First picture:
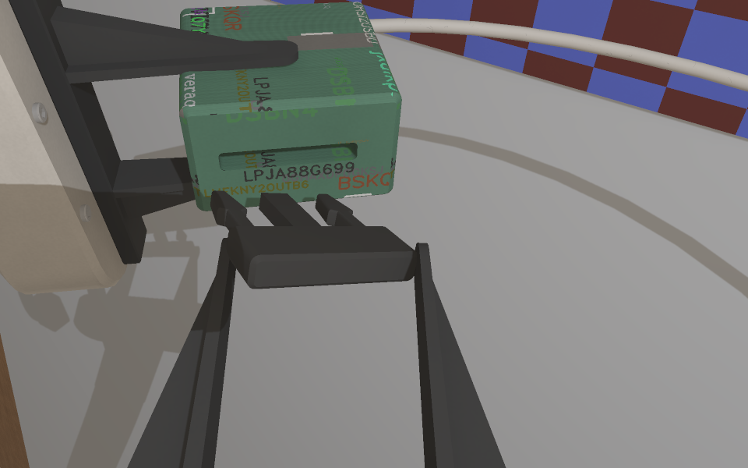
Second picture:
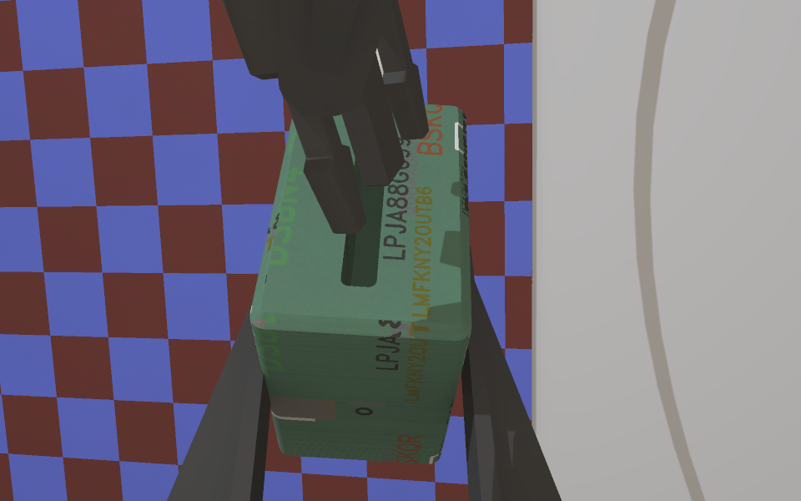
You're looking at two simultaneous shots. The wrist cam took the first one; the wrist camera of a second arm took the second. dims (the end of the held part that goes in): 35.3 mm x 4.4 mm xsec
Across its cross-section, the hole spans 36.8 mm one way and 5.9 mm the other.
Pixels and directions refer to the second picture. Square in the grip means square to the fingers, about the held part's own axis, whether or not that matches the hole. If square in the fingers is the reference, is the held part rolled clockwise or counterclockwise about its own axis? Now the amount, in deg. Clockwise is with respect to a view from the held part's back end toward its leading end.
Clockwise, 10 degrees
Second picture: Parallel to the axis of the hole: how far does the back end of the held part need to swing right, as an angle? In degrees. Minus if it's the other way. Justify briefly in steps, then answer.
Leading end at (385, 176)
10 mm back along its center line: (368, 118)
If it were straight, that would be at (387, 127)
The difference has a component of 19.2 px left
At about 6.74 px/mm, that's 19.2 / 6.74 = 2.8 mm
Its back end leans asin(2.8 / 10) = 16° that way, so its leading end points right
Answer: 16
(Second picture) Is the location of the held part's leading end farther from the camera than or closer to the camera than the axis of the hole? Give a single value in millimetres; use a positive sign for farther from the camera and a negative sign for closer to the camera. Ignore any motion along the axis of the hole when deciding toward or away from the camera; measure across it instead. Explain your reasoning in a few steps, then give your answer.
The second picture: leading end at (385, 176), hole at (366, 202)
The first picture: leading end at (272, 200), hole at (289, 156)
Let g be the gap along the axis, d the offset away from the second picture's camera, and s the offset to the right in the second picture
s ≈ 3.1 mm
In the second picture it looks 4.2 mm out along the axis: 0.68 g + 0.74 d - 0.01 s = 4.2
In the first picture it looks -6.3 mm across the axis (right is positive): 1.0 d - 0.06 s = -6.3
Solving: g = 12.9 mm, d = -6.1 mm
Answer: -6.1
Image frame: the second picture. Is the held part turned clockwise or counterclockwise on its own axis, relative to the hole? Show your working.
Across its leading end, its midline runs from (373, 176) to (398, 175)
Matched to the hole, that would run from (372, 178) to (399, 173)
So it's rolled about 17° clockwise
Answer: Clockwise
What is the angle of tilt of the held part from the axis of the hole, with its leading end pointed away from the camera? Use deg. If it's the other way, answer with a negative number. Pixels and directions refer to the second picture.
-18
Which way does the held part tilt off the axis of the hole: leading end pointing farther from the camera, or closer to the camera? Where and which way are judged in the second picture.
Closer
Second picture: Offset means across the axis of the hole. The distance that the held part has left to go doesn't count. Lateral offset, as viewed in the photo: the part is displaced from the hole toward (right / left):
Right
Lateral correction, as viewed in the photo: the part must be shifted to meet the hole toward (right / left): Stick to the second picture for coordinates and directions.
Left
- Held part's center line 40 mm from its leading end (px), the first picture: (340, 270)
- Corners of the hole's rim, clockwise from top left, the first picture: (217, 153), (357, 142), (356, 159), (220, 171)
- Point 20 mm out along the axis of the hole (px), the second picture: (367, 115)
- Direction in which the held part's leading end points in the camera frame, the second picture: [0.24, 0.81, 0.54]
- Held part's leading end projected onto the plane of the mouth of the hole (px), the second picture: (383, 229)
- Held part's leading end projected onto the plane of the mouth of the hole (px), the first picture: (267, 168)
